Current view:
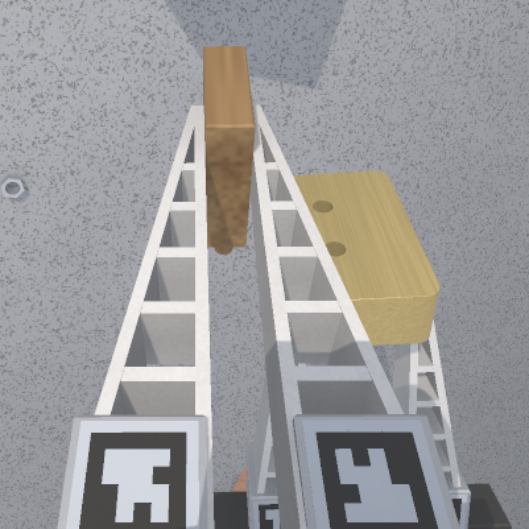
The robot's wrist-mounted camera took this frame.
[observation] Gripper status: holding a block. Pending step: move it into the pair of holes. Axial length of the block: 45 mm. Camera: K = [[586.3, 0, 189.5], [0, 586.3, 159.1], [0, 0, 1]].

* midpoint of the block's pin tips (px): [222, 223]
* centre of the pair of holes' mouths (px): [328, 226]
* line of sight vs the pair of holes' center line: 50 degrees
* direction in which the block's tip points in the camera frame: [0.01, 0.74, 0.68]
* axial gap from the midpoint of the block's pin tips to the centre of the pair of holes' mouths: 2 mm
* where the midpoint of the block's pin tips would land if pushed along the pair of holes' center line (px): [222, 228]

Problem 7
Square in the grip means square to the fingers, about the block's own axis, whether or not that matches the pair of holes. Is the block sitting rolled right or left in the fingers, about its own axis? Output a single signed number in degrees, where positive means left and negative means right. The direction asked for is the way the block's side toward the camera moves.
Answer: 0

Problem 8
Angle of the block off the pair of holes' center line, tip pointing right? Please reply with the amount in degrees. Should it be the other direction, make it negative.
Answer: -5

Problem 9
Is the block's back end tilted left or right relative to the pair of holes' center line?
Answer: right

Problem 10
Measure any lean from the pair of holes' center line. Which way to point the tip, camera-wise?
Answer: Toward the camera.

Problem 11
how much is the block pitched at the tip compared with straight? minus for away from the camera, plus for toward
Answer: -9°

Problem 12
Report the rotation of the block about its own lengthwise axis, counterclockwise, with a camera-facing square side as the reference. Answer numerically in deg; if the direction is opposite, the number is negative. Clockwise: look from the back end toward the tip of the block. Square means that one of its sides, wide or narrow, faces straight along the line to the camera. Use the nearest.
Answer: 4

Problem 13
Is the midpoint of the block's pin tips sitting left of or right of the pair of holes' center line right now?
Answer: left

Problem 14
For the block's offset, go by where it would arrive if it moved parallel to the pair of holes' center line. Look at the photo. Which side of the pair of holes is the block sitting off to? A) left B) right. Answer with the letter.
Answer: A
